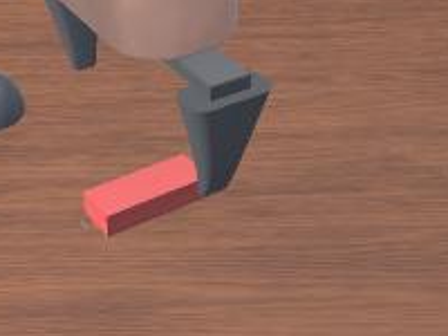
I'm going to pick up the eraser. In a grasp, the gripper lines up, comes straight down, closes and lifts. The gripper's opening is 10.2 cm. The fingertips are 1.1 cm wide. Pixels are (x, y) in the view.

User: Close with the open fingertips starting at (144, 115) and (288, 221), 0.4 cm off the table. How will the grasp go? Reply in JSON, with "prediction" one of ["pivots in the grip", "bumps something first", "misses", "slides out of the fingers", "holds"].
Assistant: {"prediction": "misses"}
